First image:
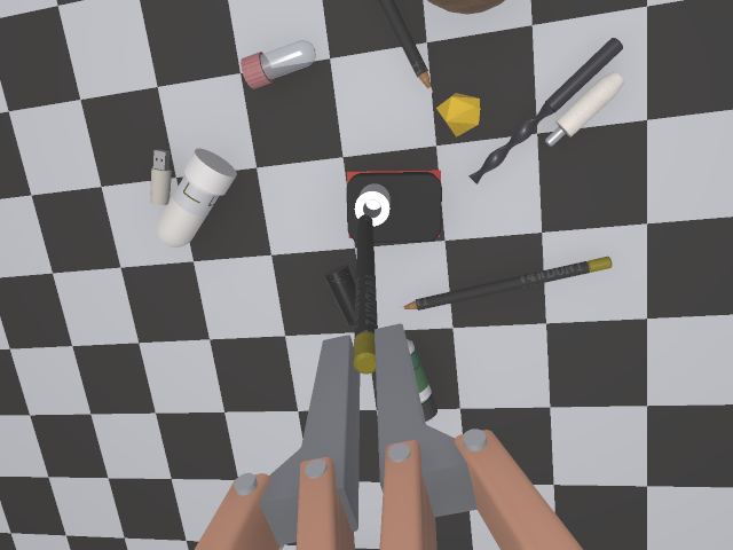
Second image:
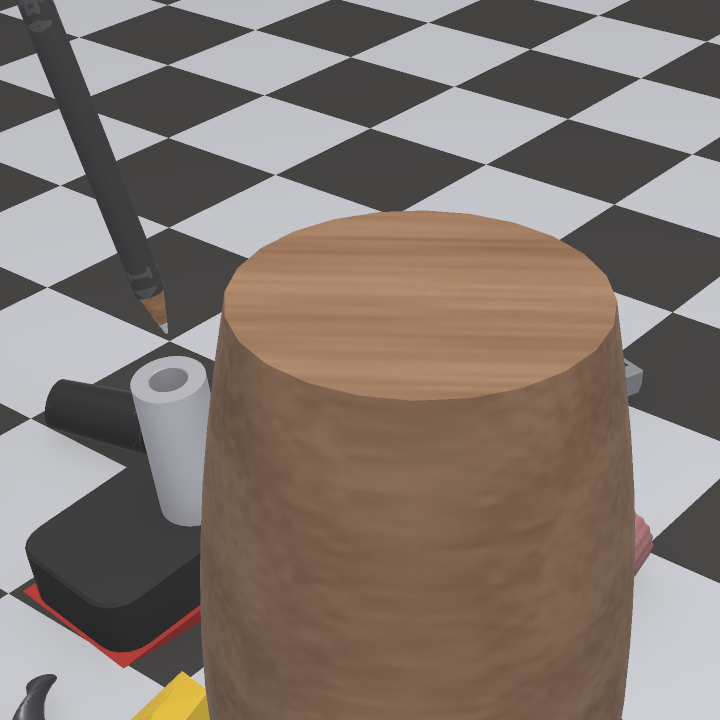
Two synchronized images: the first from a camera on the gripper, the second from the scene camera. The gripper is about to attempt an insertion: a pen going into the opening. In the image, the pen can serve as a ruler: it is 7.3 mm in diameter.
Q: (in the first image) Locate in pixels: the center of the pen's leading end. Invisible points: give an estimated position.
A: (365, 214)

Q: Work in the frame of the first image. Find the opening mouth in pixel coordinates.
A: (372, 208)

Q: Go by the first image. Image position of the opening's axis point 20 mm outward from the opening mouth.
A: (370, 215)

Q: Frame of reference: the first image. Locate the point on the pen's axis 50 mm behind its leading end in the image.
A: (365, 253)

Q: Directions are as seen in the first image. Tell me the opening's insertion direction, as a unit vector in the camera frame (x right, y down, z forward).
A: [0.05, -0.26, 0.96]

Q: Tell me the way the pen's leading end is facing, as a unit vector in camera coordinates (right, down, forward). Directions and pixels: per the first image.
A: [0.00, -0.43, 0.90]

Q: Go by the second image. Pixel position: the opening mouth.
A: (168, 379)

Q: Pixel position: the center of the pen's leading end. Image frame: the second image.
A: (166, 332)

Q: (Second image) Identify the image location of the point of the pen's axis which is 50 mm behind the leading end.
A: (90, 142)

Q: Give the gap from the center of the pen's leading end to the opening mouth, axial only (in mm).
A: 11 mm

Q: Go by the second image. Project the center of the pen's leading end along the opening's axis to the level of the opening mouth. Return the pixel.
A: (175, 371)

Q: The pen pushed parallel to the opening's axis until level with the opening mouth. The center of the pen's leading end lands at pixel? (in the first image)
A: (366, 210)

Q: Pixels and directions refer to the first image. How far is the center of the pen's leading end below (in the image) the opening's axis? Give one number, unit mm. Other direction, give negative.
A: 1

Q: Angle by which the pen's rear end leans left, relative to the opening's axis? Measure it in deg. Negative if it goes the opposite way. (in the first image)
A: -3

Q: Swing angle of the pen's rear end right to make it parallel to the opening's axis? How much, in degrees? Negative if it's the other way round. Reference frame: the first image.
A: -3

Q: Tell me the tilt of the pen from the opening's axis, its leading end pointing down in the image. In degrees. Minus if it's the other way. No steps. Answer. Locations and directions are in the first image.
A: -10

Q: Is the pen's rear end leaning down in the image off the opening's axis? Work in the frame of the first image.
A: yes
